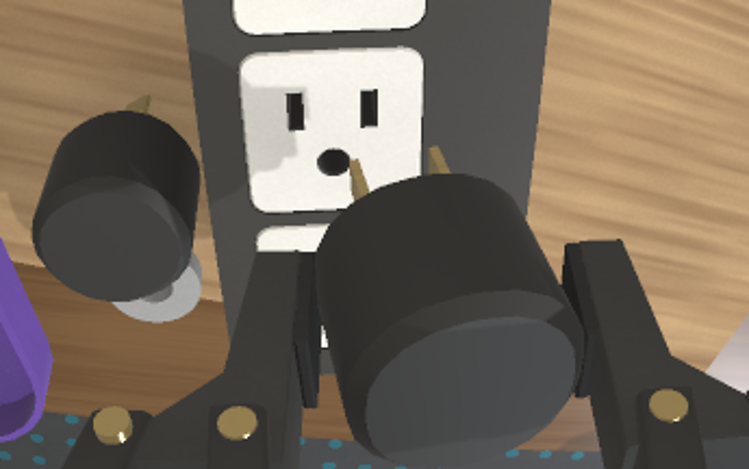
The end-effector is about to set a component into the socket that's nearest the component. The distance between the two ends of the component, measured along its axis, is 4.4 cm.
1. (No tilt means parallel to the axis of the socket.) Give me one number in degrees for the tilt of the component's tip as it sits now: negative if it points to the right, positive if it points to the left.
+7.8°
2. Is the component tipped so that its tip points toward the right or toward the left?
Its tip points toward the left.
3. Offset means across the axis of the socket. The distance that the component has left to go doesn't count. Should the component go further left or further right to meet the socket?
left
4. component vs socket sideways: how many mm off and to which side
9 mm, right
